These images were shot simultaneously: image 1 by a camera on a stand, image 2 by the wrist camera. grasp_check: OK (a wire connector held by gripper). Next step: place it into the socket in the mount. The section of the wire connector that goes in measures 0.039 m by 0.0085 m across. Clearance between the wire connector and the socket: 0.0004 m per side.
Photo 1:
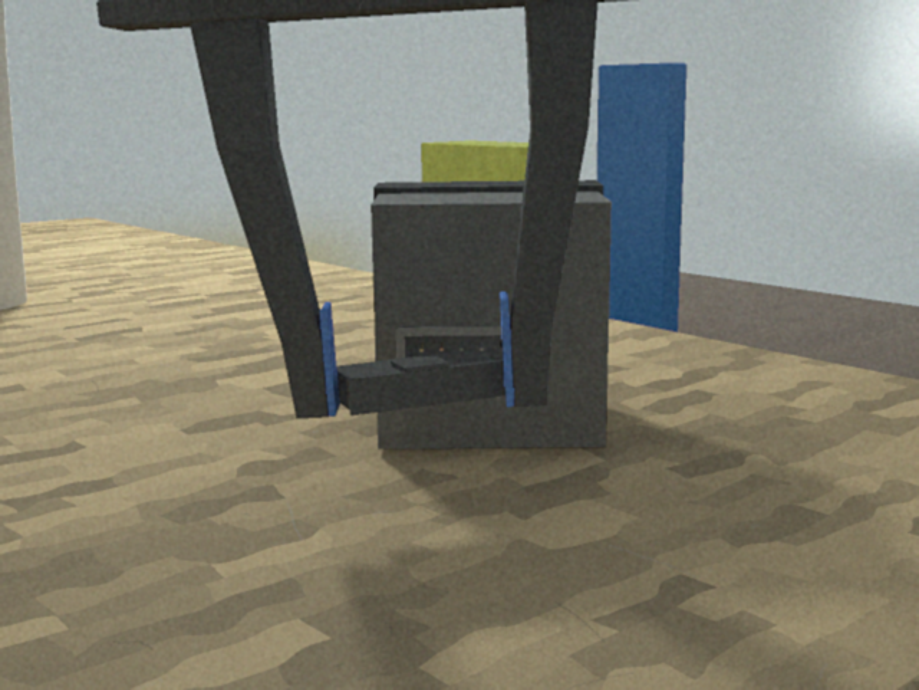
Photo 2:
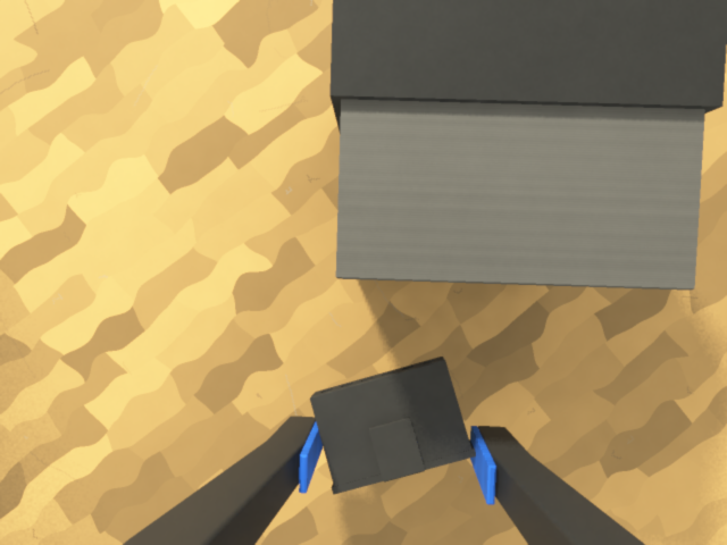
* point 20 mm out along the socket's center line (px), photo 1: [472, 367]
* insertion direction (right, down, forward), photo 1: [0.00, -0.22, 0.97]
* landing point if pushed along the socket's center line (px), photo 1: [407, 349]
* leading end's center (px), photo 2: [377, 376]
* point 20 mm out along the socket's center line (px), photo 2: [446, 348]
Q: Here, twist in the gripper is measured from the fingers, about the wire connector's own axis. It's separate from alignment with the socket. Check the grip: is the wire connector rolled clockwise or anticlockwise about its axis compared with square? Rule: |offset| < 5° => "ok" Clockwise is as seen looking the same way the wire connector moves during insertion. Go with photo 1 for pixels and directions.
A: ok
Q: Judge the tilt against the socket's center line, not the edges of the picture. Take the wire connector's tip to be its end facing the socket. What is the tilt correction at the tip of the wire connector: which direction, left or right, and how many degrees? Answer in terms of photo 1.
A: Right, 18°
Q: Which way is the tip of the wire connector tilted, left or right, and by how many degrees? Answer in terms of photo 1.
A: Left, 18 degrees
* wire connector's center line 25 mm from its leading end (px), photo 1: [427, 386]
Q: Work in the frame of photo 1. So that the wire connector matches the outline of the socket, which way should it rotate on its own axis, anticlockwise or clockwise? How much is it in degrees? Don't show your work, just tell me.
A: clockwise, 3°
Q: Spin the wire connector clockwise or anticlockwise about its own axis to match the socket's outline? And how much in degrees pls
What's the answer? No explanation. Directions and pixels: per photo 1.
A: clockwise, 3°
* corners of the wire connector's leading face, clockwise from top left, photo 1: [330, 366], [468, 350], [470, 380], [332, 397]
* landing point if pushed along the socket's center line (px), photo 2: [380, 276]
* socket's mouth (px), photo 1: [471, 350]
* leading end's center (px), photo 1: [401, 373]
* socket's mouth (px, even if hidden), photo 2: [448, 278]
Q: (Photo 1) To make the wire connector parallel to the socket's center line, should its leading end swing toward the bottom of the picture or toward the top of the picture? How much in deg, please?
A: up, 6°
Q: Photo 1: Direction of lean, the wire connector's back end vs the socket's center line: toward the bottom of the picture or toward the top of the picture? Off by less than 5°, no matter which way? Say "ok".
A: up
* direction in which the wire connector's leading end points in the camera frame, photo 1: [-0.30, -0.11, 0.95]
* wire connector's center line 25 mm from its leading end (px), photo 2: [402, 462]
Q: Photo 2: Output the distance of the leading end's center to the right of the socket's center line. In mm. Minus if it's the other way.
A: -19.1
